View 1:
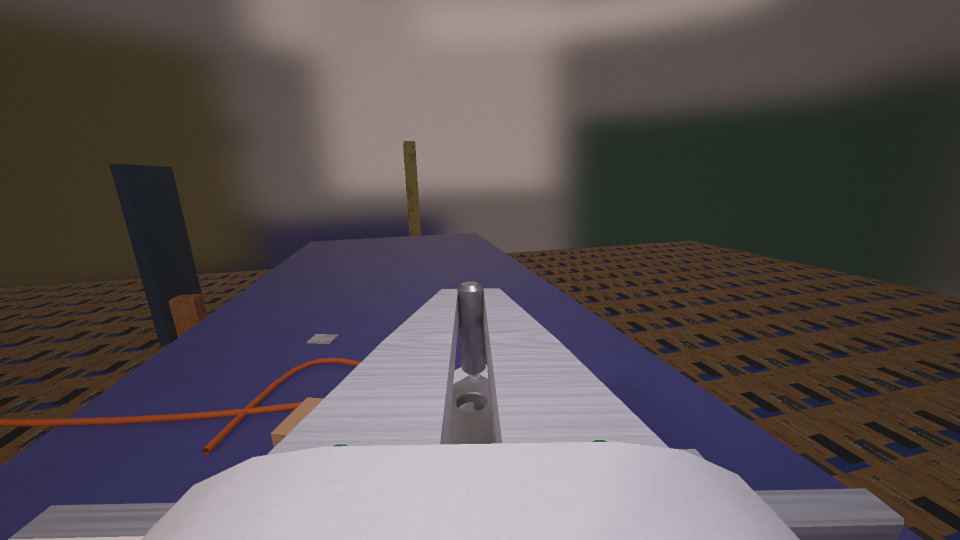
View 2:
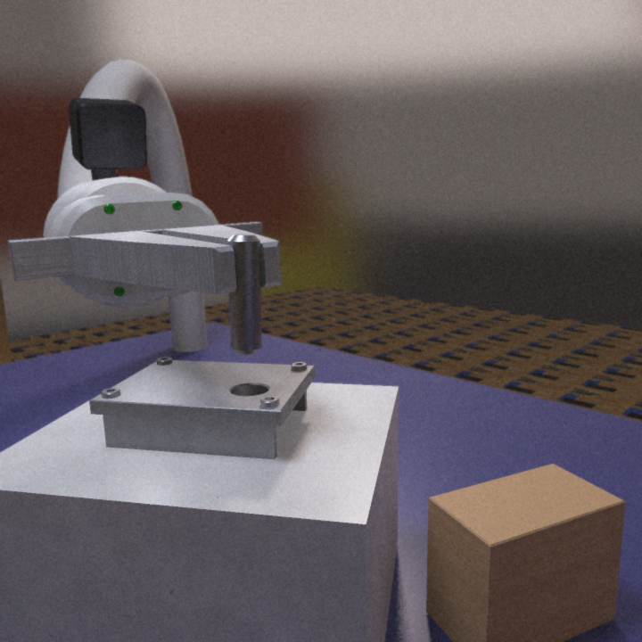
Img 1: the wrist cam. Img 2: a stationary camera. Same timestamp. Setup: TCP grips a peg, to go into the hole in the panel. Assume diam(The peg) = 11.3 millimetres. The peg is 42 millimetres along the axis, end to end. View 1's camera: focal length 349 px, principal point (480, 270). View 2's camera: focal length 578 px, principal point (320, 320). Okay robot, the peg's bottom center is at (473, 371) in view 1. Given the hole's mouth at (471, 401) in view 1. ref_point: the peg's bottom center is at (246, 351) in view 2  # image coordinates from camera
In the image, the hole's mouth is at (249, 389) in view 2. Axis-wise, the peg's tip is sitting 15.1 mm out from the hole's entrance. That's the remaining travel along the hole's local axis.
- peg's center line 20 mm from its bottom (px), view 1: (471, 331)
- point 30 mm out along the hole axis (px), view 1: (470, 343)
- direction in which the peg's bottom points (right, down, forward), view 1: [0.04, 0.97, 0.23]
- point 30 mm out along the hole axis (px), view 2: (245, 310)
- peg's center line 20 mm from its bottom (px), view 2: (245, 297)
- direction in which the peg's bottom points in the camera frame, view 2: [-0.01, 0.98, 0.22]
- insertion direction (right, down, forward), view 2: [0.02, 0.98, 0.21]
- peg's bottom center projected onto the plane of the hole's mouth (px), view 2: (248, 391)
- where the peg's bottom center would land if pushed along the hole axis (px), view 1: (474, 399)

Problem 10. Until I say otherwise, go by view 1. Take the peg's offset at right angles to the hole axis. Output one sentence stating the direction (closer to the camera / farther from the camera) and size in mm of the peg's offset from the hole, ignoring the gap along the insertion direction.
The peg is 1.6 mm farther from the camera.

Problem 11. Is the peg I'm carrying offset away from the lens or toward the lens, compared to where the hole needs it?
It's offset away from the lens.

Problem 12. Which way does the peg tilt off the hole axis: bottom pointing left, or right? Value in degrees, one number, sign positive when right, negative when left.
1
